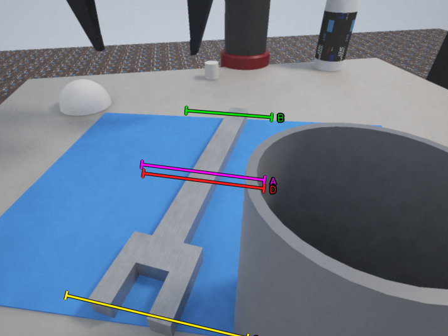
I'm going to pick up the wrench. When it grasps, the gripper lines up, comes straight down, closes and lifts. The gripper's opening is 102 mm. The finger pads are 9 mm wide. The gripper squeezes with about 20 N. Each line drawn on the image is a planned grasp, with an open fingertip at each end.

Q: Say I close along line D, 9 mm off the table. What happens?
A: It's held firmly, and lifts cleanly.
